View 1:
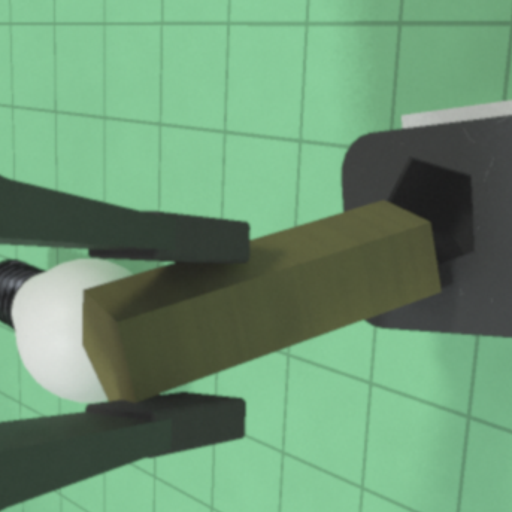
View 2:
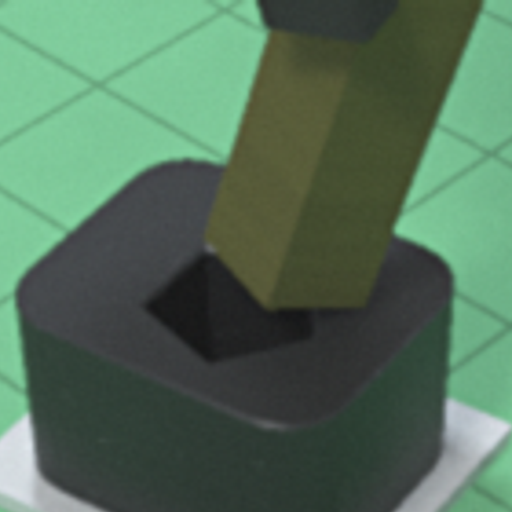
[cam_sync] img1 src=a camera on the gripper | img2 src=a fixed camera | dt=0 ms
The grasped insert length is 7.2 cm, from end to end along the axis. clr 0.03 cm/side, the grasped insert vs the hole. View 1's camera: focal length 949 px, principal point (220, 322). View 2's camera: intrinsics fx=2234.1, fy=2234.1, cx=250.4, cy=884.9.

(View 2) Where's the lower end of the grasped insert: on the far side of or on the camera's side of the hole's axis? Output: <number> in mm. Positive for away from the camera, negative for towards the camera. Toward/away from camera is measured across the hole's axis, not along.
4
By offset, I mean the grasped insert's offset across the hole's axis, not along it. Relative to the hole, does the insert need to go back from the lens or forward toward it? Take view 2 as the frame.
Forward toward the lens, 4 mm.
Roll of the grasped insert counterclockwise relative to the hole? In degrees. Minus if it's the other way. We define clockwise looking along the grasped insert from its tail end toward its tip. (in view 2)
-1
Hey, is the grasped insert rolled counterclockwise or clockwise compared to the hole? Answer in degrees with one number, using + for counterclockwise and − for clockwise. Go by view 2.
-1
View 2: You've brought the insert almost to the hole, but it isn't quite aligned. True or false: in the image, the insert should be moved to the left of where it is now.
True
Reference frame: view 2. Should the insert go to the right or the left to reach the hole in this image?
The left
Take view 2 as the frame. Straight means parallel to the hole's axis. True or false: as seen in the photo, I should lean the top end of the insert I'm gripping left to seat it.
True
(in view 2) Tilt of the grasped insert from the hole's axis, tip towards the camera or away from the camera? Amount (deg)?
0°
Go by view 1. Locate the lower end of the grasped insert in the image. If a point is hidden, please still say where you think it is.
(403, 254)
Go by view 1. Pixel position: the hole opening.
(428, 216)
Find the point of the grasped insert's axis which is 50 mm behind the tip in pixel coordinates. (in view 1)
(207, 320)
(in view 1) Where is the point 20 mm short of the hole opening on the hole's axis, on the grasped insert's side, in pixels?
(370, 224)
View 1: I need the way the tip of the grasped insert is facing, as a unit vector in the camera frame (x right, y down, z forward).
[0.86, -0.29, 0.42]
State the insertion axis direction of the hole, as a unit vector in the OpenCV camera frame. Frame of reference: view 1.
[0.74, -0.16, 0.65]
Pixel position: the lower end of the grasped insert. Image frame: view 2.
(291, 257)
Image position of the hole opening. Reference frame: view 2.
(237, 302)
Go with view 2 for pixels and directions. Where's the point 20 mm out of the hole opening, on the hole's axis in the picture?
(233, 182)
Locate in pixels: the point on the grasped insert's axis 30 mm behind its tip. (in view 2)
(355, 77)
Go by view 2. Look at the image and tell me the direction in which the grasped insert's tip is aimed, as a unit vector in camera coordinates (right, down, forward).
[-0.27, 0.57, 0.78]
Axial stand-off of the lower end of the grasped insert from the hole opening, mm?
4 mm
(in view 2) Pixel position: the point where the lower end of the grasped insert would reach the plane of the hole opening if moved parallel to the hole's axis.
(291, 281)
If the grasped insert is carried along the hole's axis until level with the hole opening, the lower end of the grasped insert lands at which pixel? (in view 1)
(415, 252)
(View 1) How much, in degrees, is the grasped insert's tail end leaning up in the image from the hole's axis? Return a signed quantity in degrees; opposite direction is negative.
-7
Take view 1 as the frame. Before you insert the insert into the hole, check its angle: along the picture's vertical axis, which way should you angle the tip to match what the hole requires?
Down
